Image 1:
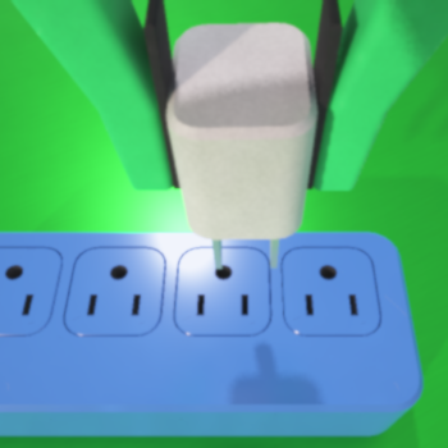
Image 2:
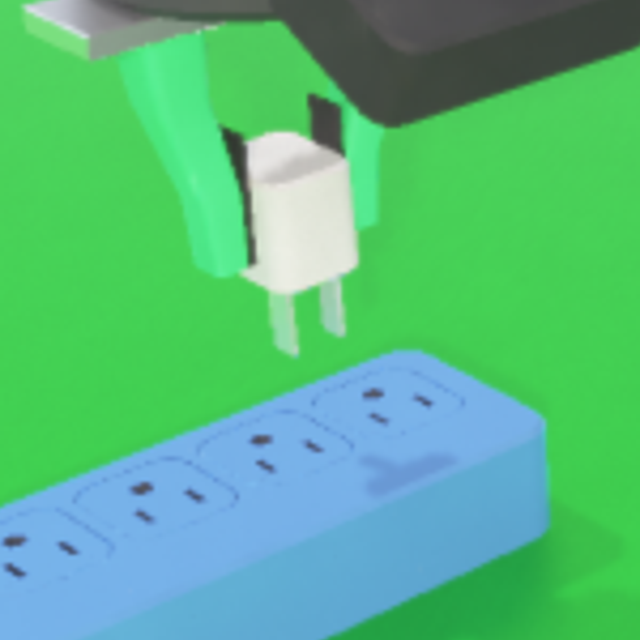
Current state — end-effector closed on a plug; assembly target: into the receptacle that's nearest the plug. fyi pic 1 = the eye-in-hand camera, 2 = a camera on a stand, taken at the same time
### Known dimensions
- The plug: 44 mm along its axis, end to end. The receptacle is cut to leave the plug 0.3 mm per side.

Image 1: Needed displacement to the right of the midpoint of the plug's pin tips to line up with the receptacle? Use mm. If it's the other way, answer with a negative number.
-6.5
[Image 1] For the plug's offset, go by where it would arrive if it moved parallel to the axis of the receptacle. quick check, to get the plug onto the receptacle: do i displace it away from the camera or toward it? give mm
away from the camera, 3.0 mm
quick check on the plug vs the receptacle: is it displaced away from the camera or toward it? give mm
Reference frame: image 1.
toward the camera, 3.0 mm
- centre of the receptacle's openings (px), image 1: [223, 289]
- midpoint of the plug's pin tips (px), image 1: [246, 240]
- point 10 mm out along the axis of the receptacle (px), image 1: [221, 271]
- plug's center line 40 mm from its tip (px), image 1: [242, 95]
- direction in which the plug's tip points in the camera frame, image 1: [0.02, 0.47, 0.88]
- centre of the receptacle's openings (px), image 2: [276, 448]
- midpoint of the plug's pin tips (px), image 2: [297, 334]
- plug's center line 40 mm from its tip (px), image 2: [280, 175]
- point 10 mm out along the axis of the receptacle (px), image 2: [272, 410]
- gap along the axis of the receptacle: 28.2 mm
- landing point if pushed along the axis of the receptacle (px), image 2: [307, 442]
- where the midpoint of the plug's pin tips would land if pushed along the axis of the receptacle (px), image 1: [245, 297]
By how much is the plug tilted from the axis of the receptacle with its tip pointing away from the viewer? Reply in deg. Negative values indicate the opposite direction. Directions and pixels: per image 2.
0.6
